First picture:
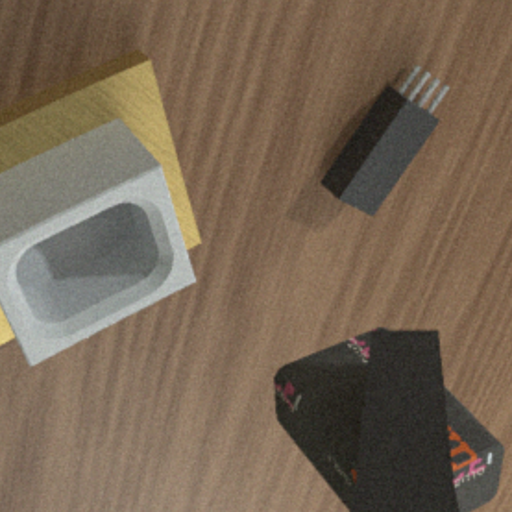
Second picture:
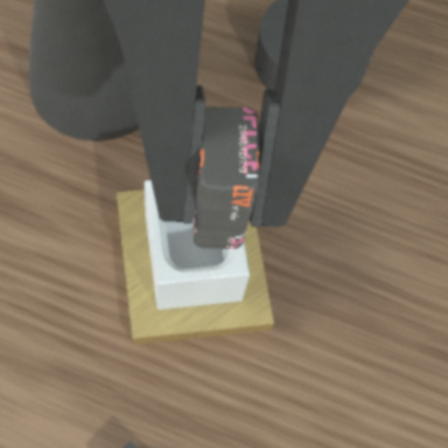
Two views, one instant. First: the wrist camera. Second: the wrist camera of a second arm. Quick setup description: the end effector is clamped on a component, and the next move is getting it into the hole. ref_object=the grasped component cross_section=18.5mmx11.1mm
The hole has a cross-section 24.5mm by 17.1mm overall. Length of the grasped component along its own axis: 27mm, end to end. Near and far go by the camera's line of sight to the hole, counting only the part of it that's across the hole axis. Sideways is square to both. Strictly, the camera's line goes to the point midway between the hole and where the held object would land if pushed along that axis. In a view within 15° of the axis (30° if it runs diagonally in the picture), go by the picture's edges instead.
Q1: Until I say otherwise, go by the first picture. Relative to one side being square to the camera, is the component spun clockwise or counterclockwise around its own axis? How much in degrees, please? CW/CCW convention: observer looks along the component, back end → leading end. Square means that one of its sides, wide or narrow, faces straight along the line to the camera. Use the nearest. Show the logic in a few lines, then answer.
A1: Across its leading end, its midline runs from [276, 396] to [383, 351]
Square to the camera, that would run from [284, 415] to [378, 331]
So it's rolled about 29° clockwise
Final answer: Clockwise, 29°

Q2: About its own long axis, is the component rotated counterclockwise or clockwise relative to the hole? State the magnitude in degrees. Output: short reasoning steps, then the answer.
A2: Across its leading end, its midline runs from [276, 396] to [383, 351]
Matched to the hole, that would run from [277, 402] to [383, 345]
So it's rolled about 9° clockwise
Final answer: Clockwise, 9°
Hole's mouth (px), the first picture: [92, 269]
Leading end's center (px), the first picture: [331, 373]
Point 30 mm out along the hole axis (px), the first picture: [161, 373]
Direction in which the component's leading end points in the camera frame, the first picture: [-0.56, -0.59, 0.58]
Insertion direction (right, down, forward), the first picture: [-0.56, -0.59, 0.58]
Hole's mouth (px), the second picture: [195, 226]
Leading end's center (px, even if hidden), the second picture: [218, 212]
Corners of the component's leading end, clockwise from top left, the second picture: [196, 177], [241, 178], [241, 248], [195, 246]
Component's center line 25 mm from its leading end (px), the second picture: [228, 152]
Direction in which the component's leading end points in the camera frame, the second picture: [0.02, 0.36, 0.93]
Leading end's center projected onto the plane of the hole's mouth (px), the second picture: [205, 289]
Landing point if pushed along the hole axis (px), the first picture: [196, 219]
